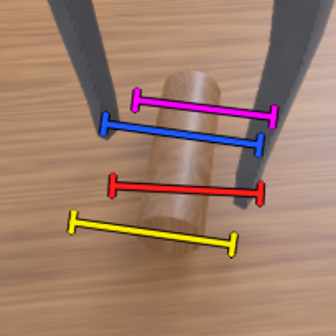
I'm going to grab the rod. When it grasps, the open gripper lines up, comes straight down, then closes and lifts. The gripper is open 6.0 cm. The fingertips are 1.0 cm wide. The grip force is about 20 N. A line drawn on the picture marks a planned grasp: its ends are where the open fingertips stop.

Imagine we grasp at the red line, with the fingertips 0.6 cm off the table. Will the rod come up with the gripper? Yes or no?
Yes
